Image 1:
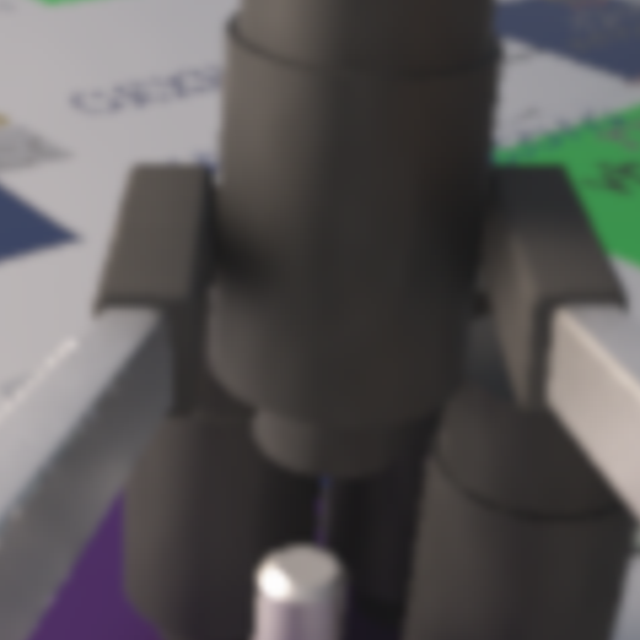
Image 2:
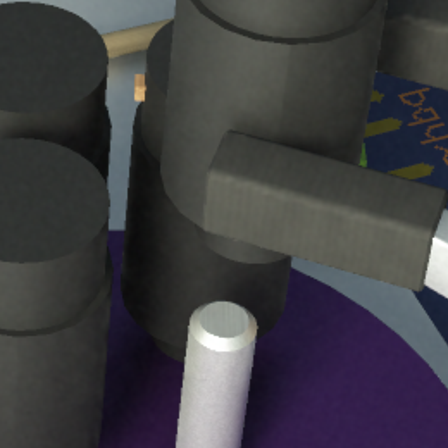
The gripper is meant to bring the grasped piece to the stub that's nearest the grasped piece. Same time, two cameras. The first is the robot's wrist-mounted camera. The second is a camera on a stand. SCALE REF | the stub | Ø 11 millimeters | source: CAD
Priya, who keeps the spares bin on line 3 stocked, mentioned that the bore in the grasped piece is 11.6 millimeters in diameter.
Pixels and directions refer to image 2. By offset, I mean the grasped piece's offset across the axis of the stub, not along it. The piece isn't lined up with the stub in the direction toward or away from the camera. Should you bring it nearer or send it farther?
Nearer
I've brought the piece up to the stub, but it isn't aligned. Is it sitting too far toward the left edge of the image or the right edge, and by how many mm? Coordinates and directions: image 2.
The right edge, 2.3 mm
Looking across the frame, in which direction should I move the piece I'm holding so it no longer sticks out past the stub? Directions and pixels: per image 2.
To the left.
